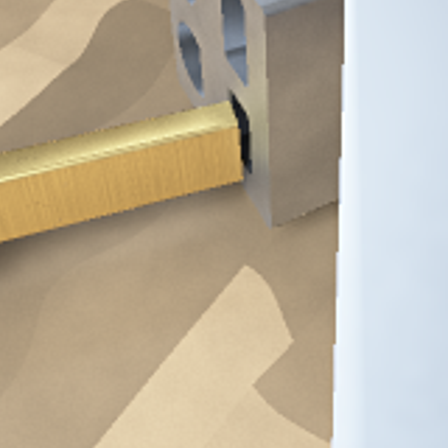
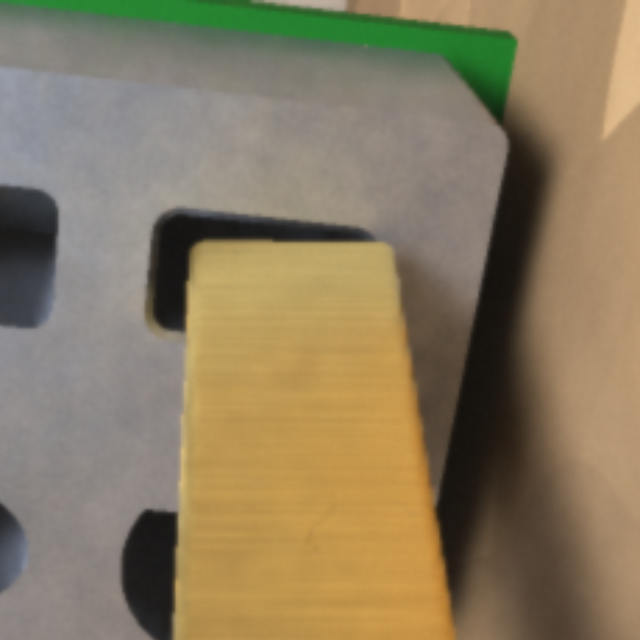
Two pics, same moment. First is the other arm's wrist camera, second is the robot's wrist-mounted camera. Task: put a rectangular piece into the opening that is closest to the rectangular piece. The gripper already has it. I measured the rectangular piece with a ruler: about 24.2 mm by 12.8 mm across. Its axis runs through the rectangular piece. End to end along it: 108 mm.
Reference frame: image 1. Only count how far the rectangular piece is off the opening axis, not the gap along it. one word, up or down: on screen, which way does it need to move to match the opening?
up
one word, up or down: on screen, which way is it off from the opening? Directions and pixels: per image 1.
down
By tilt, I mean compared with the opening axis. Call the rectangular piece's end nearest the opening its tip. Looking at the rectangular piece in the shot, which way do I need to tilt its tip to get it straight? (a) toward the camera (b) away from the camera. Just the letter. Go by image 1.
b
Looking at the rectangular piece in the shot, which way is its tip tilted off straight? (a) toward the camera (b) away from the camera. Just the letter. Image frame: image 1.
a
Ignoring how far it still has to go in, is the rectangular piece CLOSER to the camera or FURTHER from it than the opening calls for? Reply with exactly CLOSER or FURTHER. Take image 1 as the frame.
FURTHER
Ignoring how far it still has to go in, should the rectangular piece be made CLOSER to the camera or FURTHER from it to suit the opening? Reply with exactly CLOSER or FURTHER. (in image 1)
CLOSER
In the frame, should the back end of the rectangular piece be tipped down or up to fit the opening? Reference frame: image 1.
down
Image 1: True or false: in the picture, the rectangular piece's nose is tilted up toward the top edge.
False
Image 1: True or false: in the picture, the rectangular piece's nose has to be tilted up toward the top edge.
True
